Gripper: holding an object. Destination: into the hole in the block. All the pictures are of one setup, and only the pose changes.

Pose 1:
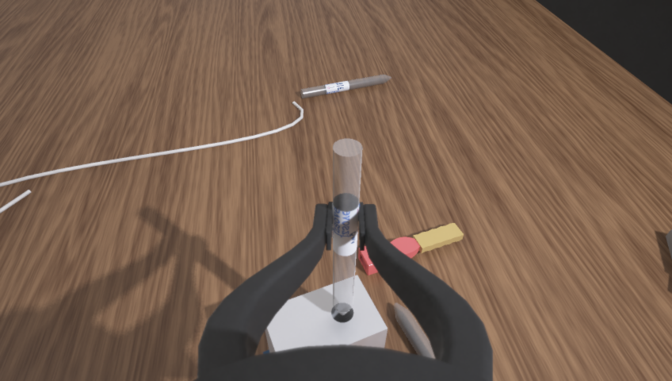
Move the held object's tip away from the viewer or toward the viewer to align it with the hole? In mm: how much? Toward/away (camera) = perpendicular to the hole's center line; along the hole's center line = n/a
away, 0.4 mm
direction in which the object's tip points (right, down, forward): [0.00, 0.73, 0.69]

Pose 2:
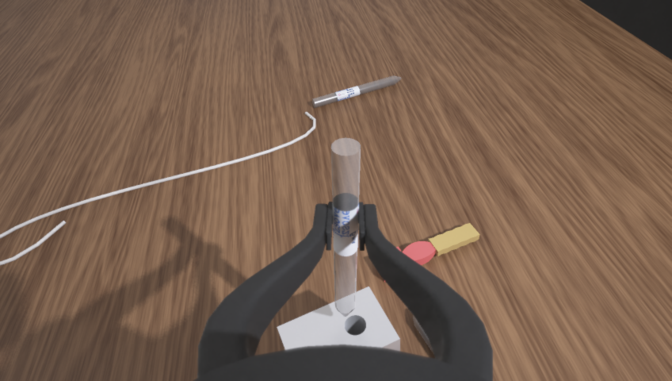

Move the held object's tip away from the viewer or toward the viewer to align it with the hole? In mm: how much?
toward, 0.8 mm
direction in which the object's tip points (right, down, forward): [0.01, 0.74, 0.68]

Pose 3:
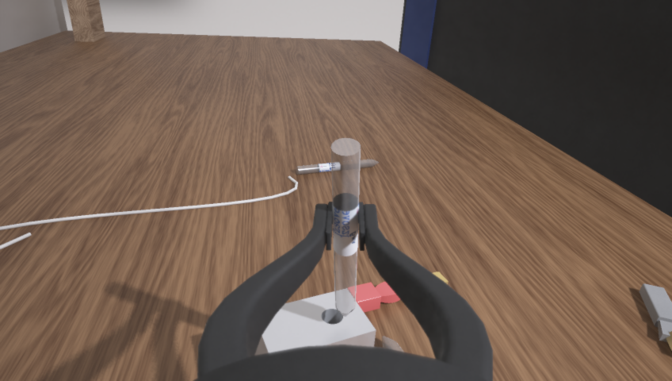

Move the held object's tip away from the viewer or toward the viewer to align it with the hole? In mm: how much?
away, 5.2 mm
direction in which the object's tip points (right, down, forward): [0.01, 0.74, 0.68]

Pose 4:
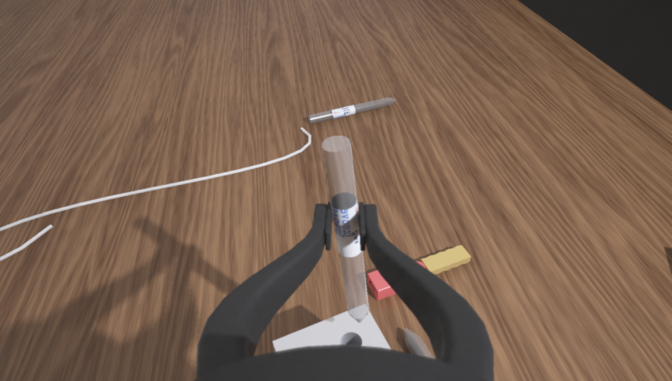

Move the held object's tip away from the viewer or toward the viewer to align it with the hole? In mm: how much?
toward, 1.6 mm
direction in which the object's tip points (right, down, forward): [0.11, 0.77, 0.63]

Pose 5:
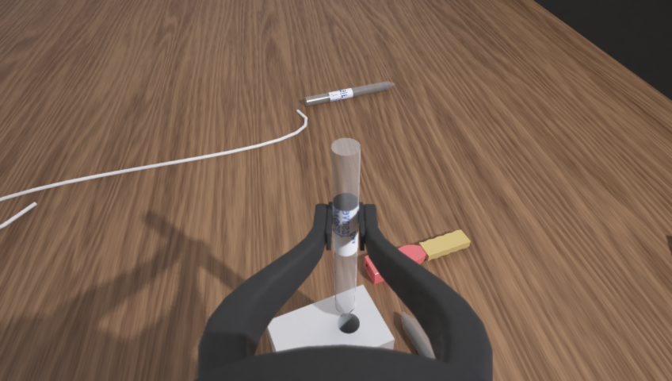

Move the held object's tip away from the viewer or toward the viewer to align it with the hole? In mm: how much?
toward, 4.0 mm
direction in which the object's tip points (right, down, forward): [0.01, 0.74, 0.68]

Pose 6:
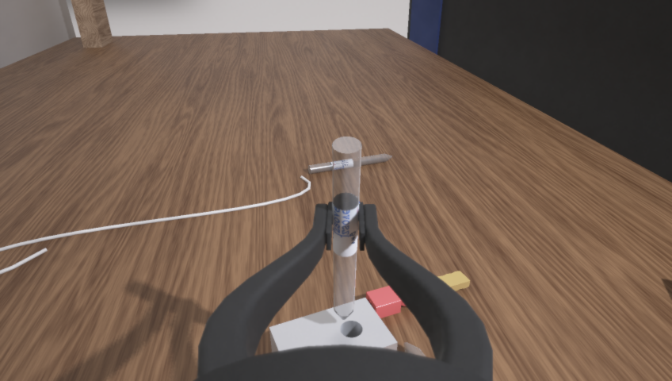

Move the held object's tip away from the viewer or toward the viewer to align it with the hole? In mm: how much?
toward, 1.6 mm
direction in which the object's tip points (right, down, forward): [0.00, 0.75, 0.66]
